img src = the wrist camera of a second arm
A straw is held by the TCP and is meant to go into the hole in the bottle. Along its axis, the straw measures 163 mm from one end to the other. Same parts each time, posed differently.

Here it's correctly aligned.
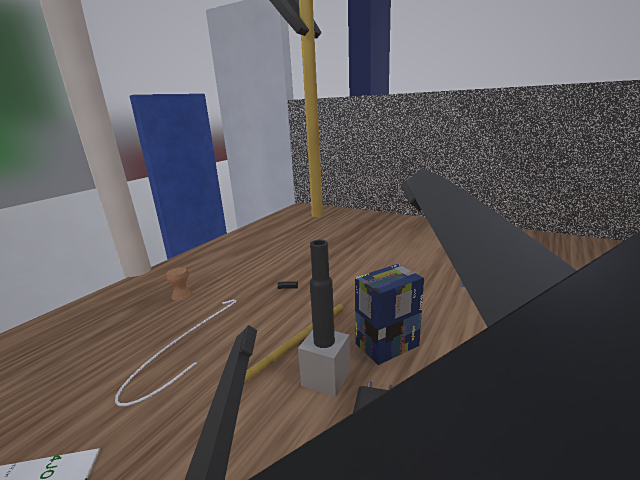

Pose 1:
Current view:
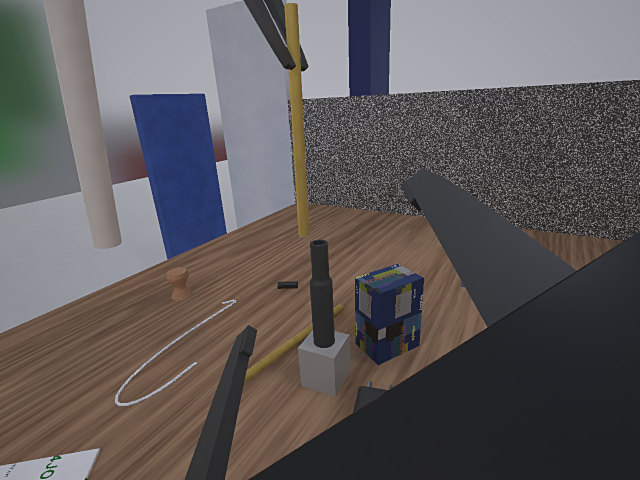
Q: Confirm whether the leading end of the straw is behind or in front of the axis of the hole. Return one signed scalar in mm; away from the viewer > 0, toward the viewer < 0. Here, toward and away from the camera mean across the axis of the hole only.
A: 7.3
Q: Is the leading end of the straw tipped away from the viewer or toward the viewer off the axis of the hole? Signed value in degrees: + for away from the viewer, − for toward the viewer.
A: -1
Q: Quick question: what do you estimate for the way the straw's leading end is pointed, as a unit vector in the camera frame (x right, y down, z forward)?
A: [0.04, 0.93, 0.35]

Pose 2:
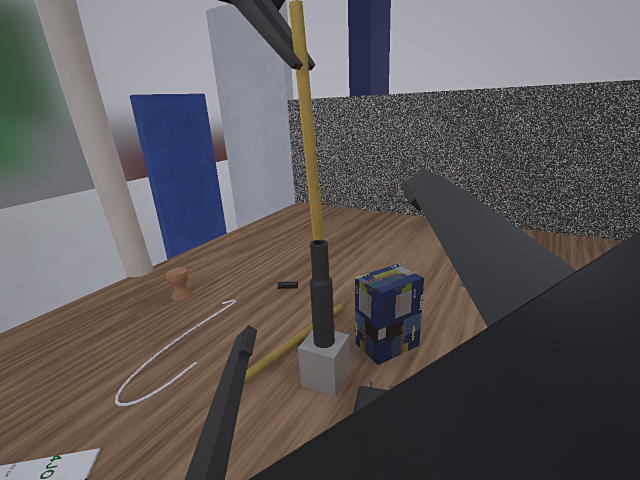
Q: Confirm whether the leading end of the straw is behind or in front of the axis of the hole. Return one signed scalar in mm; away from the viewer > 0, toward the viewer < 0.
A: 0.0
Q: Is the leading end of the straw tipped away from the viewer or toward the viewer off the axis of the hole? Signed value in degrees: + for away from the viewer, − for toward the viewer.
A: -1
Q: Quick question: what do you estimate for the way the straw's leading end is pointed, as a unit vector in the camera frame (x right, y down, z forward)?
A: [0.09, 0.93, 0.35]

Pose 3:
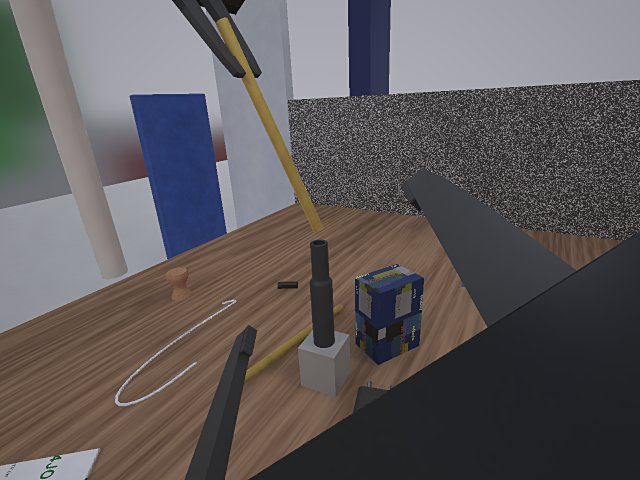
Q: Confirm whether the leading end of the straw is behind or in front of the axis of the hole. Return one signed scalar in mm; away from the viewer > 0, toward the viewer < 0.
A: 4.5
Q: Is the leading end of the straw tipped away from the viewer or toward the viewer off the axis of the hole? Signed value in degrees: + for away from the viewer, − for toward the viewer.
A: -4
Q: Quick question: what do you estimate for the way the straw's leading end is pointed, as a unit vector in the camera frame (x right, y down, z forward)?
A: [0.41, 0.87, 0.29]

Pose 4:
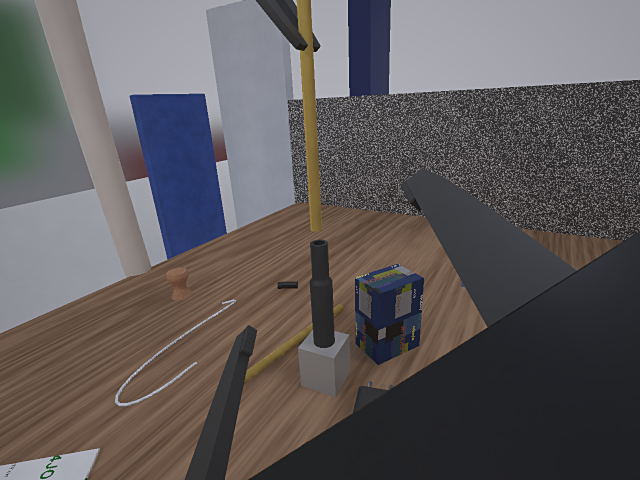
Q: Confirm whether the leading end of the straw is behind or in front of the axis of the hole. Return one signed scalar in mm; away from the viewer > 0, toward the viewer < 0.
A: -8.6
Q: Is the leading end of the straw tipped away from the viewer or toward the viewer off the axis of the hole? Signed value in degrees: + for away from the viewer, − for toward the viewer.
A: -2
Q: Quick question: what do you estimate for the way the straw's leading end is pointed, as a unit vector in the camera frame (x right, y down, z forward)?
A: [0.05, 0.94, 0.35]

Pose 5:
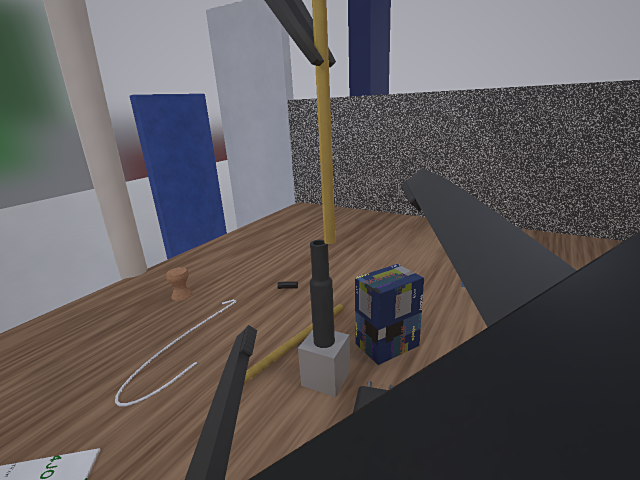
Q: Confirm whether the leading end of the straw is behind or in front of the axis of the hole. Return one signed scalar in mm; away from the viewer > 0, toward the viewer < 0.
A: -10.3
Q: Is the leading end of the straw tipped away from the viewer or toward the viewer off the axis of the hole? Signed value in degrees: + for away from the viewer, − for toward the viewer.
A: 0
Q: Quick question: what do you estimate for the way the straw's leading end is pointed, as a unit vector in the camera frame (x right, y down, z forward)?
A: [0.05, 0.92, 0.38]

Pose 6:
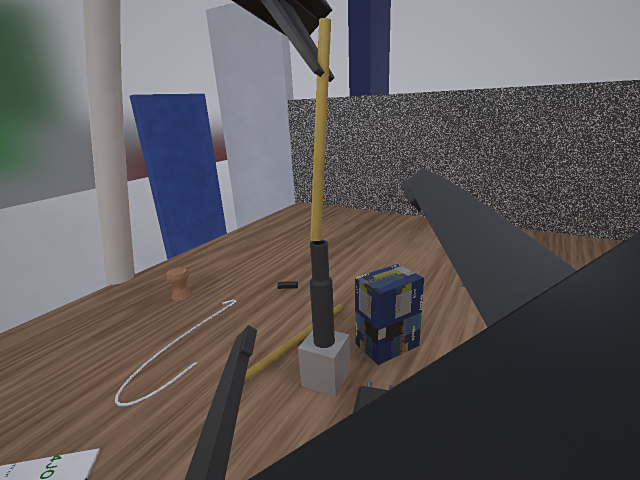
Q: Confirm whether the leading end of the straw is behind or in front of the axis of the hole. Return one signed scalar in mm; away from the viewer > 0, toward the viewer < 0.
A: 1.2
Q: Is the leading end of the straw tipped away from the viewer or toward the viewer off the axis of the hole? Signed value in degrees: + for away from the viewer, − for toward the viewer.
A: -11
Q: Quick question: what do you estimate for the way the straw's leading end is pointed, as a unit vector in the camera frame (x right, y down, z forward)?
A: [-0.04, 0.98, 0.19]

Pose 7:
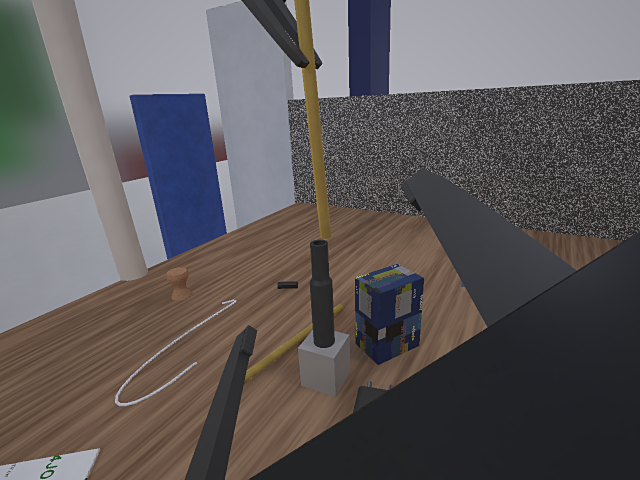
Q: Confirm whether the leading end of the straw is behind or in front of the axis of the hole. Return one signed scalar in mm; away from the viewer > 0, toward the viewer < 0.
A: 1.6
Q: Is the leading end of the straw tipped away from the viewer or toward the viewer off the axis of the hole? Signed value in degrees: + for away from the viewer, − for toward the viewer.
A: 7
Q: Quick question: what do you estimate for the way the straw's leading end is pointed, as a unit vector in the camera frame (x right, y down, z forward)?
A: [0.10, 0.87, 0.48]
